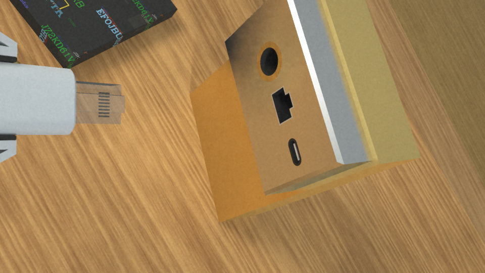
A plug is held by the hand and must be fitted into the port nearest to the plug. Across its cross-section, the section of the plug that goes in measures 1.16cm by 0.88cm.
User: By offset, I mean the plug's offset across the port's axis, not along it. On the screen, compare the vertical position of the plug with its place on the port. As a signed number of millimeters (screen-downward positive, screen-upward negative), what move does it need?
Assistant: +1.4 mm

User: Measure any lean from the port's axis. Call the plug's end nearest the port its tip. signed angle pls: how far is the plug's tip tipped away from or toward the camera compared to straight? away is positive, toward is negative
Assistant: +7.2°

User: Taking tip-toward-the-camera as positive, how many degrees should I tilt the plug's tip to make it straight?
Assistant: 7.2 degrees

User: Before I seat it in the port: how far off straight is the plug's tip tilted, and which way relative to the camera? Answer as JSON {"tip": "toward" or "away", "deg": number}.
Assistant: {"tip": "away", "deg": 7.2}

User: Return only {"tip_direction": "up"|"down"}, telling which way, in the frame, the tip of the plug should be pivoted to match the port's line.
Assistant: {"tip_direction": "up"}

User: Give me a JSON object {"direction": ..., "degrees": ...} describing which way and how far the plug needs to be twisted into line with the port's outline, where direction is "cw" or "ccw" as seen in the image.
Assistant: {"direction": "ccw", "degrees": 21.2}

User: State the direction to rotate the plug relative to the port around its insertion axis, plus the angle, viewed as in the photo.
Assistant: counterclockwise, 21.2°
